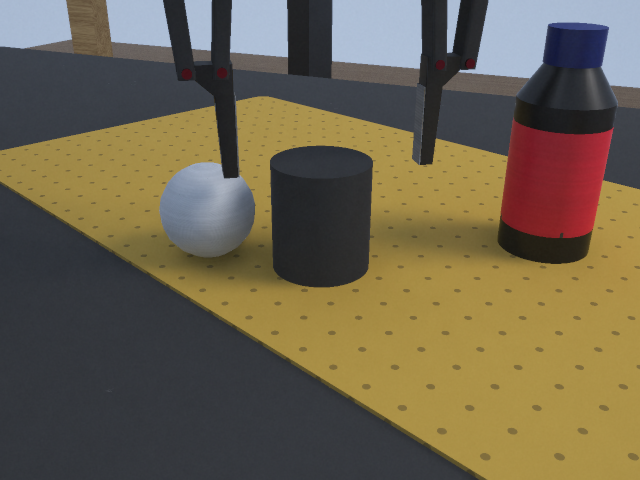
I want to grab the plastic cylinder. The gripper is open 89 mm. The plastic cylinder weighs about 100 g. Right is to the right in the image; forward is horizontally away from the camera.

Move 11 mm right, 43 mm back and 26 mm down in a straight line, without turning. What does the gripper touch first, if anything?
Nothing
